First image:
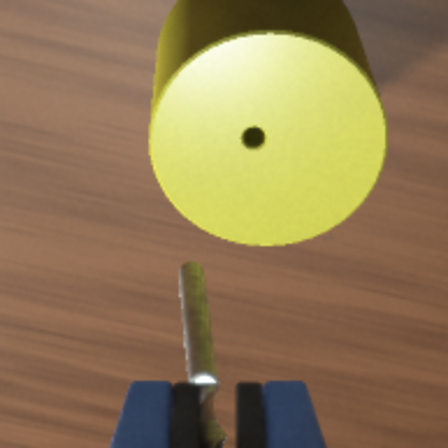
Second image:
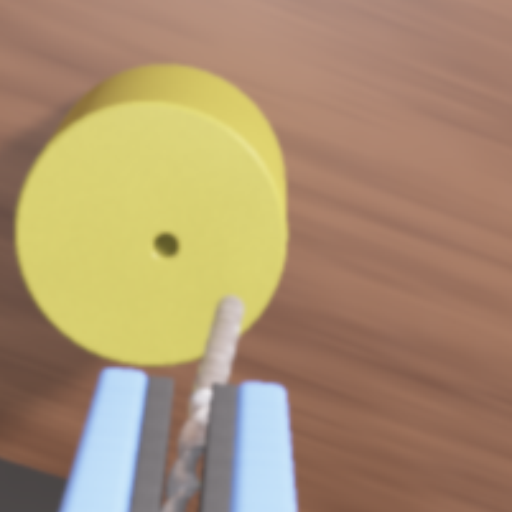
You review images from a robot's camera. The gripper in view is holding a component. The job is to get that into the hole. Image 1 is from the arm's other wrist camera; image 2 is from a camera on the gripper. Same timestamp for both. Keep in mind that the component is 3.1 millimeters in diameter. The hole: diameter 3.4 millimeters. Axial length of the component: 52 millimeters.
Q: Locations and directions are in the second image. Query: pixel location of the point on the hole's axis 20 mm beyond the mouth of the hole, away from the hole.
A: [154, 292]

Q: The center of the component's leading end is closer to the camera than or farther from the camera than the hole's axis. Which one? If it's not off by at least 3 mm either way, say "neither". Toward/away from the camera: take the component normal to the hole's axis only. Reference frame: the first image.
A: neither

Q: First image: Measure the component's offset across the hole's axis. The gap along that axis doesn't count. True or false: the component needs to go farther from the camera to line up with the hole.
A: False

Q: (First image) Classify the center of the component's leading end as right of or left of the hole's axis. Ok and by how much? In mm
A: Left, 9.0 mm

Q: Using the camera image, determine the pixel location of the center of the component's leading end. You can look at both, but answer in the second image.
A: [230, 307]

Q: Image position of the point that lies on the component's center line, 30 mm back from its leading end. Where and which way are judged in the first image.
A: [209, 428]

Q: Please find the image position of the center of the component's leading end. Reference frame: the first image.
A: [191, 272]

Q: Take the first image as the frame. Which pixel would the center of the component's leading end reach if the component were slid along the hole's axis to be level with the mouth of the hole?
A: [193, 151]

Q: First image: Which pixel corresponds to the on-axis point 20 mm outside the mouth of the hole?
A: [261, 213]

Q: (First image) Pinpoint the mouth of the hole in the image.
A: [254, 138]

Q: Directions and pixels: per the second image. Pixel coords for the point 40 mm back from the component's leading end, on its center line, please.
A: [182, 491]

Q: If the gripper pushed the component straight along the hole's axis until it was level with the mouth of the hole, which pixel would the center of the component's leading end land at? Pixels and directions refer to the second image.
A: [236, 237]

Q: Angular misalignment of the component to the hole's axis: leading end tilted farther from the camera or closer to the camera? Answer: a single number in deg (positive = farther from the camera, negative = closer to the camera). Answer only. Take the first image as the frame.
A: 7

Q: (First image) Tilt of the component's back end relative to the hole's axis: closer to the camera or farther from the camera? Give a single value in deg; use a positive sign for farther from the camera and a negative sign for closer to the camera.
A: -7

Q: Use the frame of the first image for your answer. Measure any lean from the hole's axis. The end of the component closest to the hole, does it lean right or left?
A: It leans left.

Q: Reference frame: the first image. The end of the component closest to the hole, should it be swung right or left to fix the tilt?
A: It should be swung right.

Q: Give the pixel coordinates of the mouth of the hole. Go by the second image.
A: [165, 246]

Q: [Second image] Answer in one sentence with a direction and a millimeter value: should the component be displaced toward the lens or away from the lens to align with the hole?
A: It should be displaced 2.7 mm away from the lens.
